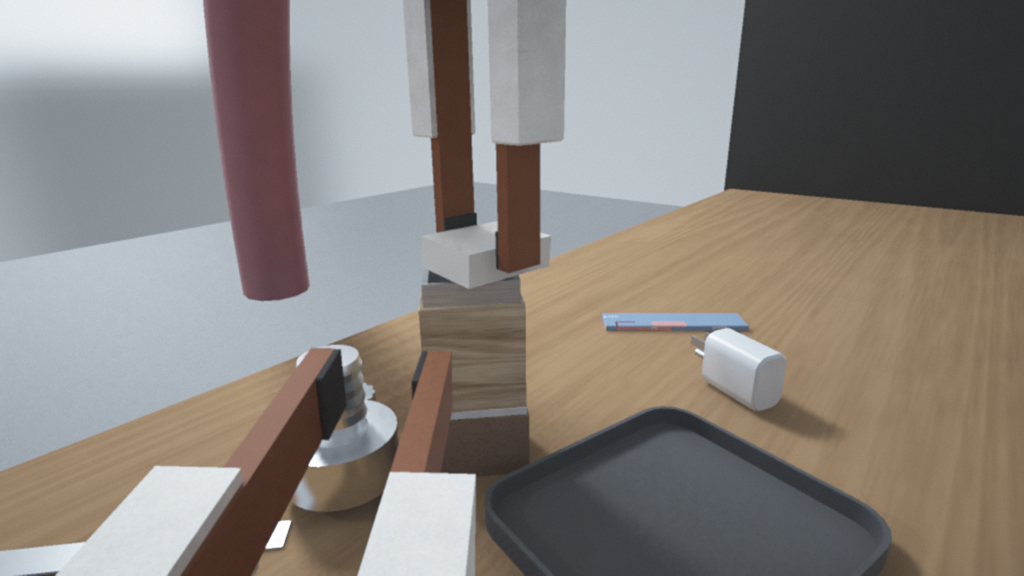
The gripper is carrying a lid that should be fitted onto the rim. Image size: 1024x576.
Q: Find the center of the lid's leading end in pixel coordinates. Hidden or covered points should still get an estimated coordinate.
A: [486, 267]

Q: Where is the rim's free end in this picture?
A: [469, 272]

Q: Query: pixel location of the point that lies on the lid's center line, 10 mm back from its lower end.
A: [486, 247]

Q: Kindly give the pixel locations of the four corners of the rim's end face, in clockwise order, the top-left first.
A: [423, 264], [512, 260], [520, 280], [421, 285]

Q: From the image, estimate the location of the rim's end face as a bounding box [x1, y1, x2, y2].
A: [421, 260, 520, 285]

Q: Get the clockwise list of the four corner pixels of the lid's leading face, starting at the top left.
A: [422, 267], [501, 248], [549, 266], [468, 289]

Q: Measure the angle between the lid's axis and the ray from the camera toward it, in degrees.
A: 71

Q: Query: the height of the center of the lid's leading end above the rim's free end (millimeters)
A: 2

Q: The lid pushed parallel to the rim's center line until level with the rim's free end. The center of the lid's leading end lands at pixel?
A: [486, 270]

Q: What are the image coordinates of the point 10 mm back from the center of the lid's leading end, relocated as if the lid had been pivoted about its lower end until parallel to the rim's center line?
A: [486, 247]

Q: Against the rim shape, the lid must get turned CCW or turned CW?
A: CW

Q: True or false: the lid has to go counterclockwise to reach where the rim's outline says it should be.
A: False.

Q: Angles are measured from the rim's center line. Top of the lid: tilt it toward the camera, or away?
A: Away

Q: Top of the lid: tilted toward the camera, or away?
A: Toward

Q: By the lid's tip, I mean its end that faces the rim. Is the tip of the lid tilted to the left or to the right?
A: The tip is tilted to the left.

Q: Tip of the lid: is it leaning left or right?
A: Left.

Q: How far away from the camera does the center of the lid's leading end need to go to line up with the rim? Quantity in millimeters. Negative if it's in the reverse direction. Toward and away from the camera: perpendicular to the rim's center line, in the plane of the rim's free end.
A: -2
